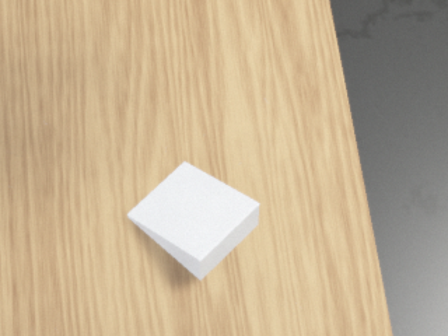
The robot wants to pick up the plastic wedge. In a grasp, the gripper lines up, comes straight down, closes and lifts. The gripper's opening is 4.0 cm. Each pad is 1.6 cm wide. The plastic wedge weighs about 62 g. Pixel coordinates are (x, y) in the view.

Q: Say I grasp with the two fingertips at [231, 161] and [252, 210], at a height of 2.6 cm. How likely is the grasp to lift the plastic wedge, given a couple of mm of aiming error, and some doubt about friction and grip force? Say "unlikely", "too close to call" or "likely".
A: unlikely
